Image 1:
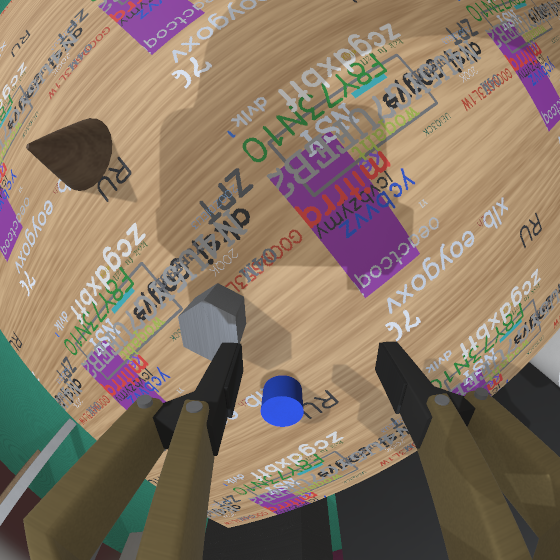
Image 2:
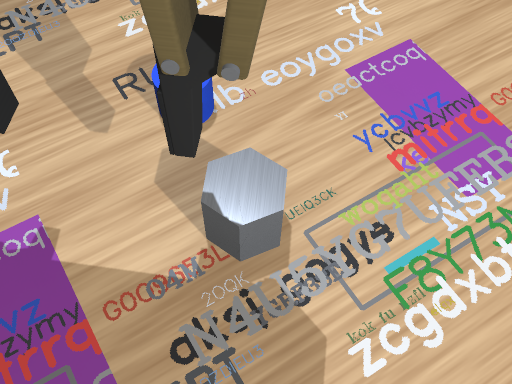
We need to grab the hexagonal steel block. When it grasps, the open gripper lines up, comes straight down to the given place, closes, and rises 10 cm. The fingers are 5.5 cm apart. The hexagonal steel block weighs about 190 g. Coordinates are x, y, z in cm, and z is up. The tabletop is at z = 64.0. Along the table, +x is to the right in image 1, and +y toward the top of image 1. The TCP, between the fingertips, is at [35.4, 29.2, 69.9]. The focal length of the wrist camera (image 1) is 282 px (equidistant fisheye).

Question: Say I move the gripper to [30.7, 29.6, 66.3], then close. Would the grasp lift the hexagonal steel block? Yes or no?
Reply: Yes

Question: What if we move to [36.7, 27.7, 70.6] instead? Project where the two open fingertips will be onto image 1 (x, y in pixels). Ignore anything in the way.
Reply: [272, 397] and [401, 392]

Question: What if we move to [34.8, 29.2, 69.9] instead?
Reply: [226, 356] and [361, 356]

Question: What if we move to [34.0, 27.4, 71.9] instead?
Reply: [202, 421] and [347, 423]

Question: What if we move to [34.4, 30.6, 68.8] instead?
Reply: [221, 314] and [351, 315]

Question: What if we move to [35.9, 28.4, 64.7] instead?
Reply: [263, 322] and [356, 322]

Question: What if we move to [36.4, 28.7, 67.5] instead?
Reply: [270, 341] and [381, 339]
